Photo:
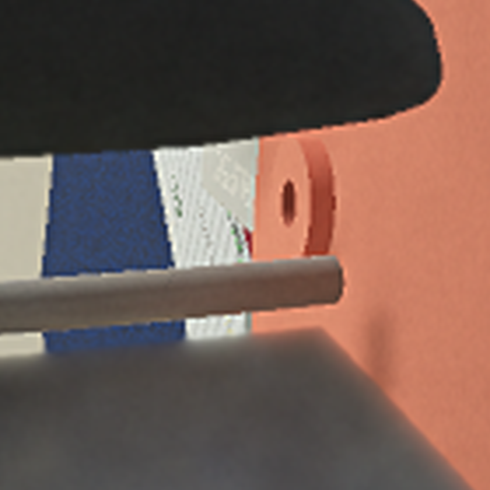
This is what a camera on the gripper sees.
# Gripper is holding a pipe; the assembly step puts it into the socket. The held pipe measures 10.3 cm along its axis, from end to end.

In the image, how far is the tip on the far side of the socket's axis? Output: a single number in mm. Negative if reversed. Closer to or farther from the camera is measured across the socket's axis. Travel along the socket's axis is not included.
-25.7

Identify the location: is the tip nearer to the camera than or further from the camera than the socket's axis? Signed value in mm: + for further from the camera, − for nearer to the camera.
-25.7

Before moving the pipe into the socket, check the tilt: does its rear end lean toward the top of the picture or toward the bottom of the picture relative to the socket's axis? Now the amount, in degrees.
down, 4 degrees

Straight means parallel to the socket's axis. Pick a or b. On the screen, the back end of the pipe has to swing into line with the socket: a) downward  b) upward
b

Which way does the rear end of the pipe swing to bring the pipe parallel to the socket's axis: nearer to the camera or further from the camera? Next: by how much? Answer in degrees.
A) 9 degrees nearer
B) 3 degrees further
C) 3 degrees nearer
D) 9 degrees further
D

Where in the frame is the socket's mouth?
(288, 204)

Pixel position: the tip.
(332, 279)

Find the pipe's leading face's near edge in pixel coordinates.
(343, 280)

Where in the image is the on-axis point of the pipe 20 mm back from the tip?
(188, 293)

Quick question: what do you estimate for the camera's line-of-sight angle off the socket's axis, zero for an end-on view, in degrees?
72 degrees

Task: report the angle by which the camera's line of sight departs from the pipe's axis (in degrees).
61 degrees

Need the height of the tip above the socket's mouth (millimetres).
2.3 mm

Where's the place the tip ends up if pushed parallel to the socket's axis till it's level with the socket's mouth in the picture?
(348, 279)

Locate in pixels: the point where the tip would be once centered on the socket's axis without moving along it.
(274, 204)

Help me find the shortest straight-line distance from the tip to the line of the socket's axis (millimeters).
27.6 mm
